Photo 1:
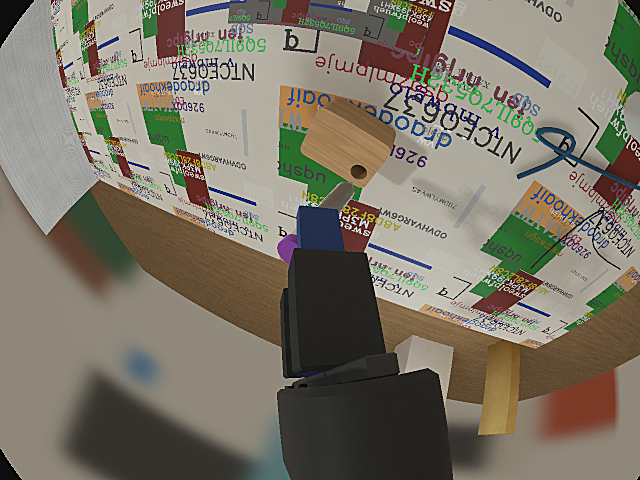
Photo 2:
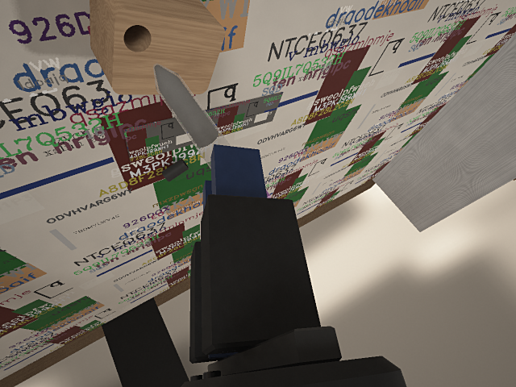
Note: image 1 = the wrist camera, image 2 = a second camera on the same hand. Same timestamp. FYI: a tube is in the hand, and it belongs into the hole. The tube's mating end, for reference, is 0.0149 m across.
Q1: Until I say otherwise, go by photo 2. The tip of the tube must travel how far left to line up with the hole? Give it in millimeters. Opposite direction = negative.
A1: +0.3

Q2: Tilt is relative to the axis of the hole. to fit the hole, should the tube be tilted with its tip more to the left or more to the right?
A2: right

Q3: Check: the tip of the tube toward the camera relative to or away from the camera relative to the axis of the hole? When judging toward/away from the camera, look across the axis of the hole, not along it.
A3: away

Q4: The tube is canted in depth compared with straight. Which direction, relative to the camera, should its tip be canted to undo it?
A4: Away from the camera

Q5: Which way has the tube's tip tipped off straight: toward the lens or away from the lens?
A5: Toward the lens, by 10°.

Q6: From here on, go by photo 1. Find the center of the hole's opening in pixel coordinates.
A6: (358,172)

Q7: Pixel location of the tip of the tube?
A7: (351,184)

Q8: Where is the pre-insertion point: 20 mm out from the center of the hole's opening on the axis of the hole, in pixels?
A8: (352,183)

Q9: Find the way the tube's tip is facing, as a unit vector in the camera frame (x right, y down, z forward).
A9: [0.39, -0.59, 0.71]

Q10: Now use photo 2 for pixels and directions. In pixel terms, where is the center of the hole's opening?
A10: (137,39)

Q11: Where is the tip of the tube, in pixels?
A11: (156,66)

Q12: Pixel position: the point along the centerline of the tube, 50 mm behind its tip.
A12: (204,134)

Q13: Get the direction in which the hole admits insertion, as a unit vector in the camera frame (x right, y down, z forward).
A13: [-0.52, -0.77, 0.36]

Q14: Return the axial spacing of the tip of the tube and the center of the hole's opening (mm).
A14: 23.7 mm

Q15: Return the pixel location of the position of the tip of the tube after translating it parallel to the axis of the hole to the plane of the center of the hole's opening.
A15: (140,41)

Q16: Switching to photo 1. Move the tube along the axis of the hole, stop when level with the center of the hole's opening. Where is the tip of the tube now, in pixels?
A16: (357,170)
